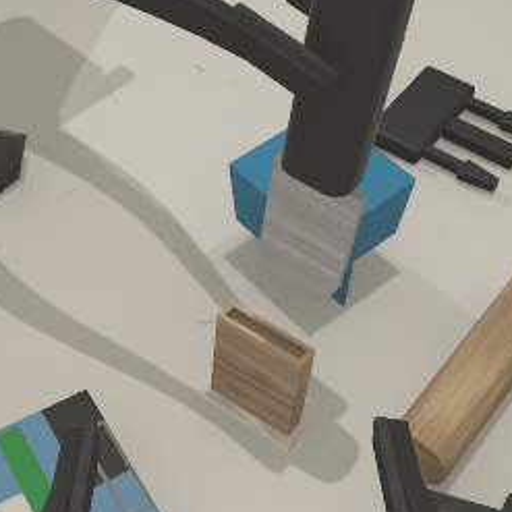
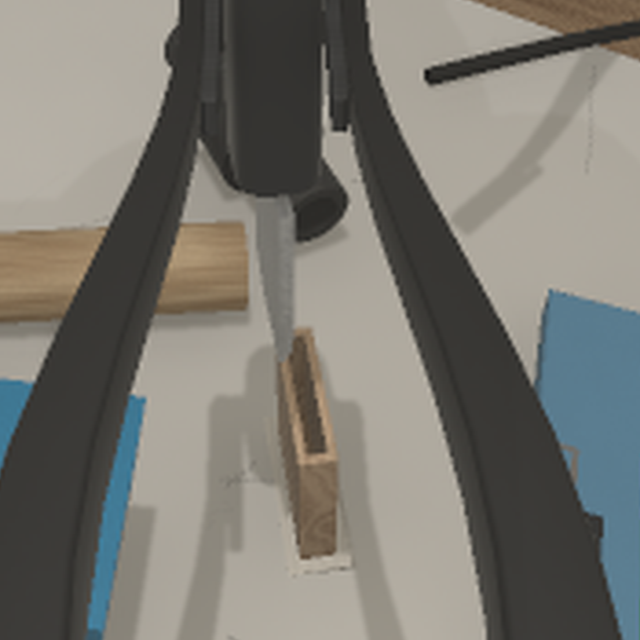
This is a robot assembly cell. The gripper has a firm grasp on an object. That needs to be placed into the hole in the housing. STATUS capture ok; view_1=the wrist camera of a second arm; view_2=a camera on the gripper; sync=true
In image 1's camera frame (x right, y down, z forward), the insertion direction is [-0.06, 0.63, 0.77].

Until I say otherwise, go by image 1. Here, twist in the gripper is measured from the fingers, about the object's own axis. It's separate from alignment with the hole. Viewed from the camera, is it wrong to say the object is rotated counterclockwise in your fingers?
No

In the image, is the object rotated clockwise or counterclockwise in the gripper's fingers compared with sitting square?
counterclockwise

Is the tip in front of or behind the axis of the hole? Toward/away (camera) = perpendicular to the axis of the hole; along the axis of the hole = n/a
Behind

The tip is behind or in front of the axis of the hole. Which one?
Behind

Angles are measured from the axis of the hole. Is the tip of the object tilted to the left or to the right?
The tip is tilted to the left.

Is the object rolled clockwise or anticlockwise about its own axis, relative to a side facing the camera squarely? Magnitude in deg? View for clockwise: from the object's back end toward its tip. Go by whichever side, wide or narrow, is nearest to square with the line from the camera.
22° clockwise

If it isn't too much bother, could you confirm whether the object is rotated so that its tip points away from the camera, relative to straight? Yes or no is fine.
Yes

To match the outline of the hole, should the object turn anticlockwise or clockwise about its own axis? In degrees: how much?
2° clockwise
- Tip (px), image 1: (294,287)
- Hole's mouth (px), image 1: (265,332)
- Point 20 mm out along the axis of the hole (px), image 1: (273,278)
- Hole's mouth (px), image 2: (305,392)
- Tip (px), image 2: (274,327)
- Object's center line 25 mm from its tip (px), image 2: (273,222)
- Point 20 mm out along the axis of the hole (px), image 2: (305,322)
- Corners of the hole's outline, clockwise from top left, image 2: (284,337), (304,334), (328,452), (306,455)
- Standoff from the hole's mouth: 15 mm
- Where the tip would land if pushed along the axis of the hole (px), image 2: (275,379)
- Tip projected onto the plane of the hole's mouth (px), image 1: (287,327)

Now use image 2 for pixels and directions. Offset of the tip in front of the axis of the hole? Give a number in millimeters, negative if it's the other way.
-3

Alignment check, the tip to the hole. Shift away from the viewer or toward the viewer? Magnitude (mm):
3 mm toward

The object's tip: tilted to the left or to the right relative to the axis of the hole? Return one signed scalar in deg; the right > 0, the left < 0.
-1
